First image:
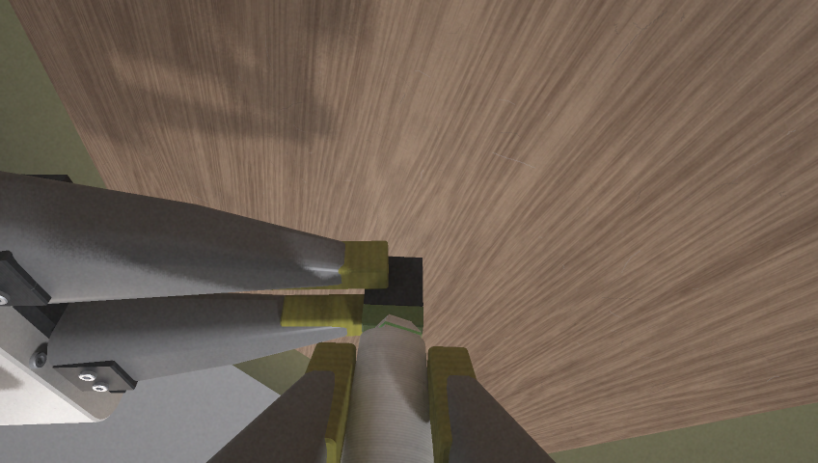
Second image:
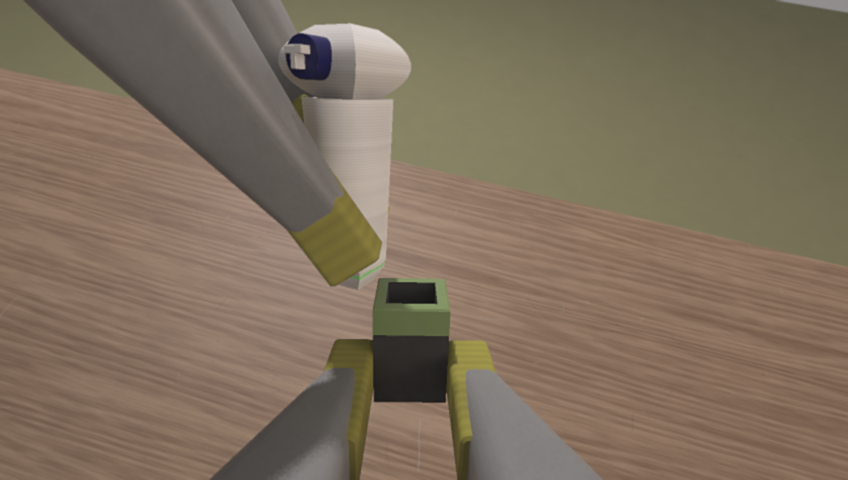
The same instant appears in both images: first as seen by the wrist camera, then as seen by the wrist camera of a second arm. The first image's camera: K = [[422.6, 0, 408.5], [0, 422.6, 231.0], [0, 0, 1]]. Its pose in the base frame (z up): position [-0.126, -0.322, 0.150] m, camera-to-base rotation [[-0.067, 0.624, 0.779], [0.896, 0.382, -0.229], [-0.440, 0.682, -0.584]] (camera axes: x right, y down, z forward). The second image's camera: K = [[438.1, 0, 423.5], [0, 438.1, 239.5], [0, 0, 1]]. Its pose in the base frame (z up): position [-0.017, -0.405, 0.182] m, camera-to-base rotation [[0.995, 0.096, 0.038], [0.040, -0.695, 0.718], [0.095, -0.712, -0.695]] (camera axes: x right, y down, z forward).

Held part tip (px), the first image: (393,323)
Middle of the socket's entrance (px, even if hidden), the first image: (391,340)
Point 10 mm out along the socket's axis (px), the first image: (390,375)
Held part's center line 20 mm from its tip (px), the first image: (390,403)
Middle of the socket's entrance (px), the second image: (411,292)
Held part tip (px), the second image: (354,281)
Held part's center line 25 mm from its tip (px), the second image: (351,171)
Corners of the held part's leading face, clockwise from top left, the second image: (333,283), (350,273), (373,279), (357,290)
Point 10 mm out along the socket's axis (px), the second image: (412,251)
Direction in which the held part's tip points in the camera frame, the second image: [-0.03, 0.95, 0.33]
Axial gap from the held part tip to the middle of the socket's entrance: 2.3 mm
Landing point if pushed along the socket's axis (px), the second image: (354,290)
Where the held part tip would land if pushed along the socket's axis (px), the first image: (394,315)

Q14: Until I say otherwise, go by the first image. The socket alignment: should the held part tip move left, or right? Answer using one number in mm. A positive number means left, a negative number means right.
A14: 0.3

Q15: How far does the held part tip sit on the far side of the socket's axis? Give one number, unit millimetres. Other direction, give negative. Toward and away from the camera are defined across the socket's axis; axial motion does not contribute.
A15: -13.1

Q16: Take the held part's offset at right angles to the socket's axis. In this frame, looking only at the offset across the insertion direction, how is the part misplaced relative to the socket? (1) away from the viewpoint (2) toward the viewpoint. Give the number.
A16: 2

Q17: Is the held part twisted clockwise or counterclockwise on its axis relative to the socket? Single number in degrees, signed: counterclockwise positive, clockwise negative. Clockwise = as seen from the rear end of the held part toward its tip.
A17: -27.9

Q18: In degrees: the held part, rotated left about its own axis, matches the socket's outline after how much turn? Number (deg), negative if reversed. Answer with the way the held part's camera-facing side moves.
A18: 27.9

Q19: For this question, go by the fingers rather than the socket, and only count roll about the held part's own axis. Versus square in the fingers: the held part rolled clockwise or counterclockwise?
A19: Clockwise

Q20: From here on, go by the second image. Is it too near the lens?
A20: No

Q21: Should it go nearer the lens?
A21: Yes
